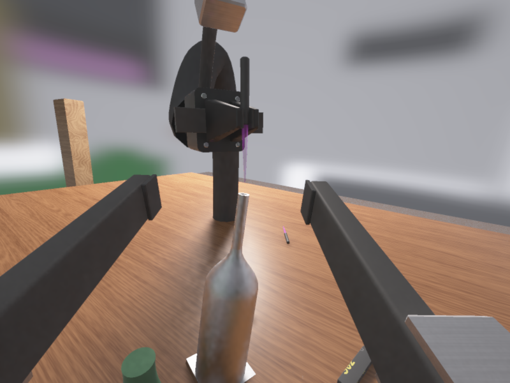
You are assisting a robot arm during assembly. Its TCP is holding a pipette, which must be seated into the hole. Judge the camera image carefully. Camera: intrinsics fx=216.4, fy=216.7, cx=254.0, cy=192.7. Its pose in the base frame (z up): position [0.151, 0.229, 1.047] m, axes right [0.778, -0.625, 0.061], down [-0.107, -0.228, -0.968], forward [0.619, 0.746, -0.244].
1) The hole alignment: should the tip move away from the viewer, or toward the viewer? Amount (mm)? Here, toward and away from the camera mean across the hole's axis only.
Unclear from this view: probably between 20 mm toward and 2 mm toward. I'd look again from closer, or from another side.
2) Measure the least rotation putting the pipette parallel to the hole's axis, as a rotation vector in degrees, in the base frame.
[1, 9, 0]
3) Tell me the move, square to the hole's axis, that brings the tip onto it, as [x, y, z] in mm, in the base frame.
[-3.4, -5.3, 0.3]
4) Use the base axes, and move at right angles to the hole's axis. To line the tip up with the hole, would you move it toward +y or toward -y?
-y
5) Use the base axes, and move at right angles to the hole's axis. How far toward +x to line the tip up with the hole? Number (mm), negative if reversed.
-3
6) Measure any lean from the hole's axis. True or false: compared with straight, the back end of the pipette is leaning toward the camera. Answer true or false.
true
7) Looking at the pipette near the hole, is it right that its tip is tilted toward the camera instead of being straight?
No
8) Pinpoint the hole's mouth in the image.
(243, 194)
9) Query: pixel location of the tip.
(244, 182)
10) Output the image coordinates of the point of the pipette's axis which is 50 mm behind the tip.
(244, 120)
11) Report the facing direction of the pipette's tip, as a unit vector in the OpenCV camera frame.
[-0.01, 0.96, 0.26]
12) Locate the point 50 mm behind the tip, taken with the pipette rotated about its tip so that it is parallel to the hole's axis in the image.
(253, 121)
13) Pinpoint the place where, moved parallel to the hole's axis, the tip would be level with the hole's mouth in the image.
(243, 192)
